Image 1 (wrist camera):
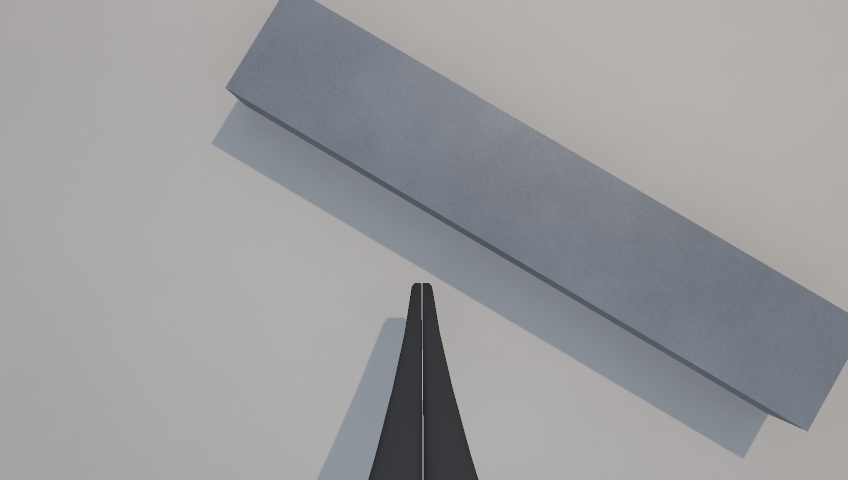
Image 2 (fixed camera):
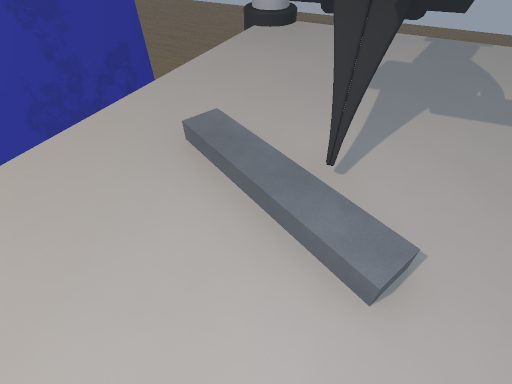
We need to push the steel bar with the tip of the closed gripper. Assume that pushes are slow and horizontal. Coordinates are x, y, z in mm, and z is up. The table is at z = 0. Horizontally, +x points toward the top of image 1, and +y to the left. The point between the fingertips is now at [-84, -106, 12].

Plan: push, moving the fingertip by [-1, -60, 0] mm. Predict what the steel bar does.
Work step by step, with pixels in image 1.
The push goes from [421, 291] to [648, 294].
In image 1, it goes mostly right.
The center of mass is at [537, 208].
The push's line passes below the center of mass.
Pushing right, below the center of mass, turns it counterclockwise.
Answer: It slides, and turns counterclockwise by about 10° (seen from above).
